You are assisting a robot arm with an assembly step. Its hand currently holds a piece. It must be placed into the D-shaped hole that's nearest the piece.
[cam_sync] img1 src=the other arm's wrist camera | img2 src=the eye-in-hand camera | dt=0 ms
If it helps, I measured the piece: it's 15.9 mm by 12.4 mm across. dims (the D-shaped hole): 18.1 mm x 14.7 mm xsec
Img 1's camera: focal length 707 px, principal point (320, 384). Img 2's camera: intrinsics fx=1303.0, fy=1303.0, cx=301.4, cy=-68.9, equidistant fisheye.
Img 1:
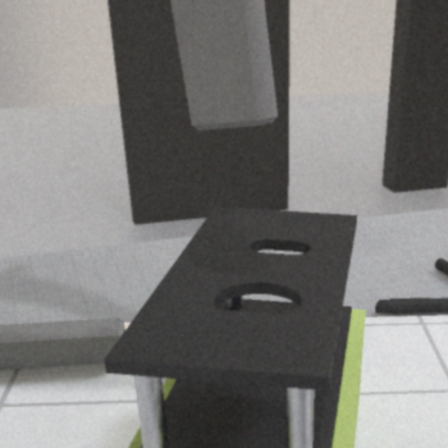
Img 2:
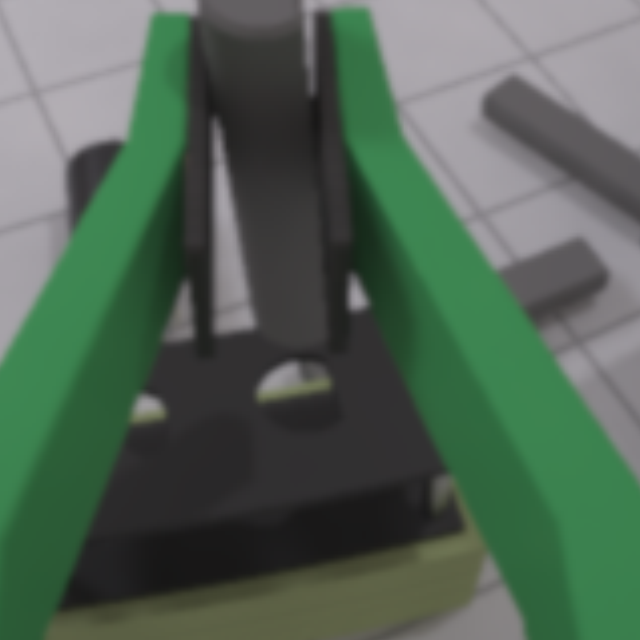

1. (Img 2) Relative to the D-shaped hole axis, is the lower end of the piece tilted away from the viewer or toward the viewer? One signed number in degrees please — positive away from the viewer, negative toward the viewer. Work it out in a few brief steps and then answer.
If it were straight, the piece would be seen about 37° from end-on
It's seen about 27° from end-on
Its top leans 37 - 27 = 10° toward the viewer, so its lower end points away from the viewer
Final answer: 10
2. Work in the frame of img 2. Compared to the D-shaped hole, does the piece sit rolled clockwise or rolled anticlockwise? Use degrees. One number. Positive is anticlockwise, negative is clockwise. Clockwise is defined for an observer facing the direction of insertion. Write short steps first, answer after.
Across its lower end, its midline runs from (267, 309) to (330, 305)
Matched to the D-shaped hole, that would run from (268, 314) to (329, 300)
So it's rolled about 11° clockwise
Final answer: -11
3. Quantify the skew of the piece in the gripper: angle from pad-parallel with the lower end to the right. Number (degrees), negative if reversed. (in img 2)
3
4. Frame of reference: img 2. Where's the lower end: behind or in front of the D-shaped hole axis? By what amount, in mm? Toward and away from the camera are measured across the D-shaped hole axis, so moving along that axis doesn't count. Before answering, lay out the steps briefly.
Img 2: lower end at (298, 307), D-shaped hole at (305, 393)
Img 1: lower end at (235, 125), D-shaped hole at (258, 300)
Let g be the gap along the axis, d the offset away from img 2's camera, and s the offset to the right in img 2
s ≈ -1.7 mm
In img 2 it looks 14.3 mm out along the axis: 0.54 g + 0.84 d + 0.01 s = 14.3
In img 1 it looks 32.1 mm out along the axis: 0.9 g - 0.19 d - 0.38 s = 32.1
Solving: g = 33.9 mm, d = -4.8 mm
Final answer: in front, 4.8 mm
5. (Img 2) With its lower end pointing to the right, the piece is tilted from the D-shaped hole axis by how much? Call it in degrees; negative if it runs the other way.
4
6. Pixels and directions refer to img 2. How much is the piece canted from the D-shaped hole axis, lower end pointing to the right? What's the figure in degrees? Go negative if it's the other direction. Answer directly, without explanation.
4
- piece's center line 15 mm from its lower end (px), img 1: (222, 35)
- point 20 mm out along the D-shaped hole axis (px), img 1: (256, 205)
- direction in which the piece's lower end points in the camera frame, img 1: [0.10, 0.90, 0.42]
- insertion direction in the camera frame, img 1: [-0.03, 0.85, 0.53]
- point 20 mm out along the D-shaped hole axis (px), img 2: (307, 332)
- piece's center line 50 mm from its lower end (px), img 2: (279, 138)
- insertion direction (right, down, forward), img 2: [-0.02, 0.80, 0.60]
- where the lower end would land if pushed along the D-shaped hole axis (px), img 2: (295, 413)
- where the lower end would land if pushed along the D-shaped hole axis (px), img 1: (241, 293)
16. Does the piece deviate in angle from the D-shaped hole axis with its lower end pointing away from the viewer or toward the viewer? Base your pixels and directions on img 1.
toward
